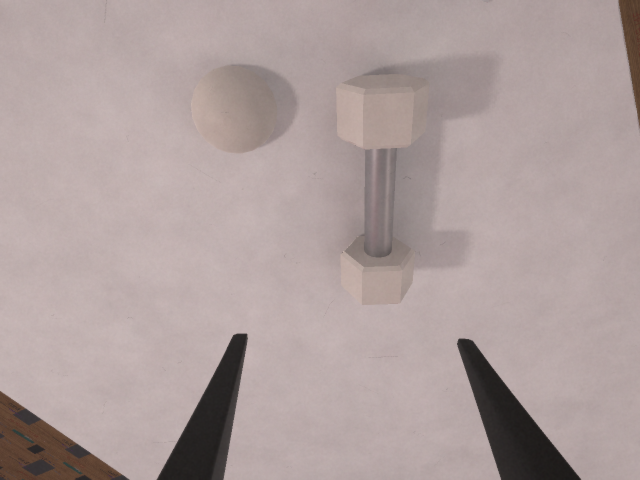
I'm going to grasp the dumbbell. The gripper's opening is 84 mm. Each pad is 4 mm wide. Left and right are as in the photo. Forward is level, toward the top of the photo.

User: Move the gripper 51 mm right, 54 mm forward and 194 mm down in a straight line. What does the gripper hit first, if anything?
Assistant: The dumbbell
